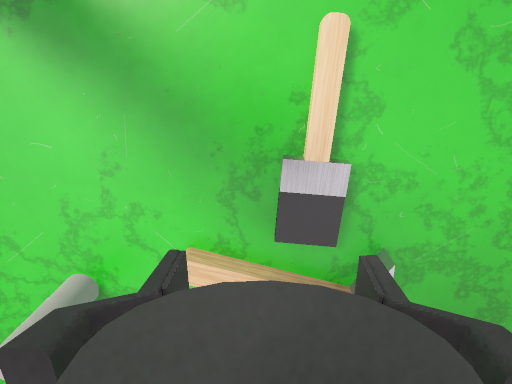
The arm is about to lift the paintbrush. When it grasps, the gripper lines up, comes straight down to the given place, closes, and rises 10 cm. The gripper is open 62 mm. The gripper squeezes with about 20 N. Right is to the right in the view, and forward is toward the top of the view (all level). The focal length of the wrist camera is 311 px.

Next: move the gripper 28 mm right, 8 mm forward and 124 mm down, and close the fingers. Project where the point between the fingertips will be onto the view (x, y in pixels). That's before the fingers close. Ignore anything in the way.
[311, 167]

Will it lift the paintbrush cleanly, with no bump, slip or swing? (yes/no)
no
